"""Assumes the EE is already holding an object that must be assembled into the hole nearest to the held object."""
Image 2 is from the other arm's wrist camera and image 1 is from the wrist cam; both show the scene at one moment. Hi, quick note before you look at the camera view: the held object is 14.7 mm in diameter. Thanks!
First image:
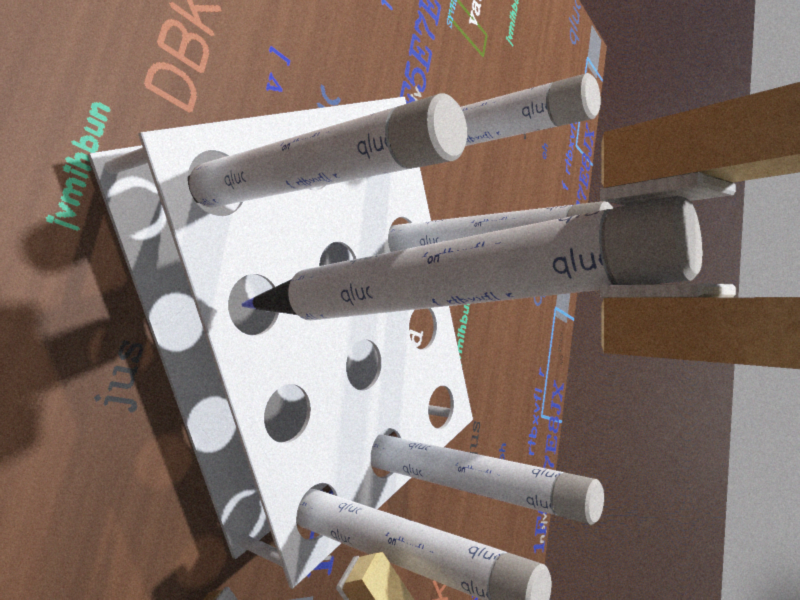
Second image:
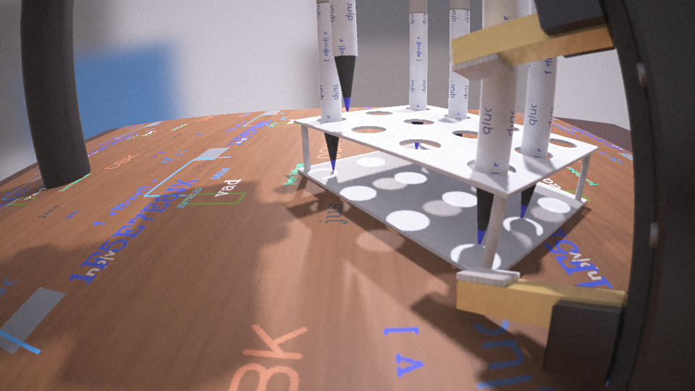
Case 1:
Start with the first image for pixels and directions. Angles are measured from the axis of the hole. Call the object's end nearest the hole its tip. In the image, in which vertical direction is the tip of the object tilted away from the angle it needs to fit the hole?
Down

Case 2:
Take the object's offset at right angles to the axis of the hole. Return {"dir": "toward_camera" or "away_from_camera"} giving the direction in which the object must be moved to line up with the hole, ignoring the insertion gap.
{"dir": "away_from_camera"}
